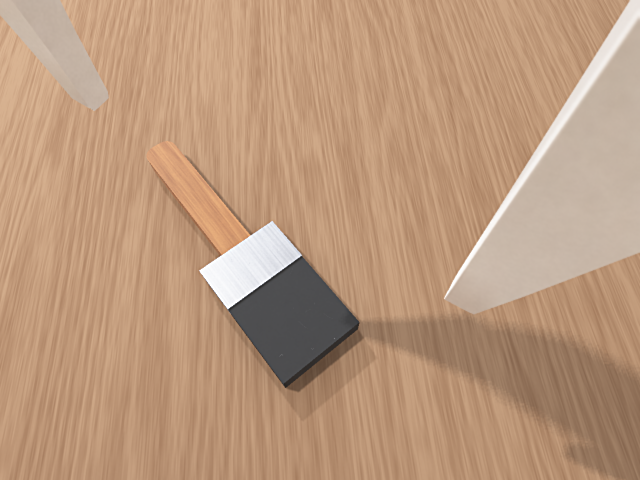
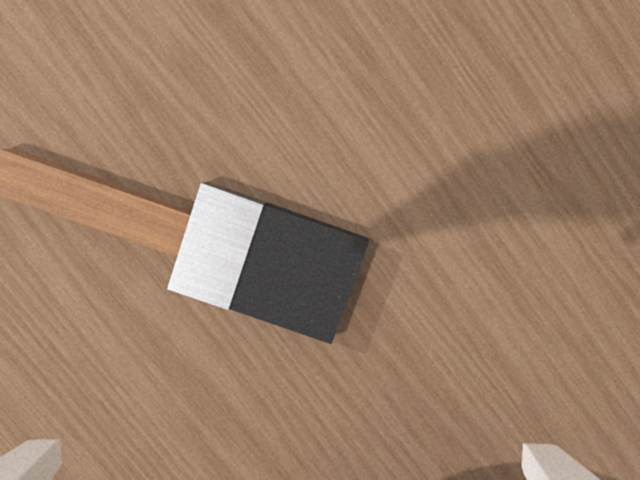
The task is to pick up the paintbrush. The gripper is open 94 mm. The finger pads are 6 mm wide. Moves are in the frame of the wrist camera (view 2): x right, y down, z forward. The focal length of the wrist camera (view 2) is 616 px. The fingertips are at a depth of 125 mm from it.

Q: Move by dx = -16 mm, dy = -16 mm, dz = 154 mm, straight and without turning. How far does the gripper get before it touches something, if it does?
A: About 142 mm

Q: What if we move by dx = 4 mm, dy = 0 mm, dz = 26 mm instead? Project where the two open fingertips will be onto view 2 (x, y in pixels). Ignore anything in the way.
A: (120, 415) and (503, 418)

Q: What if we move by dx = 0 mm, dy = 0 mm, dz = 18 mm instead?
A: (93, 424) and (496, 428)

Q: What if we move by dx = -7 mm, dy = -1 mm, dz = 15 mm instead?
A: (57, 424) and (468, 427)

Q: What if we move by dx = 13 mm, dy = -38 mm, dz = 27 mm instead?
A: (159, 261) and (539, 261)
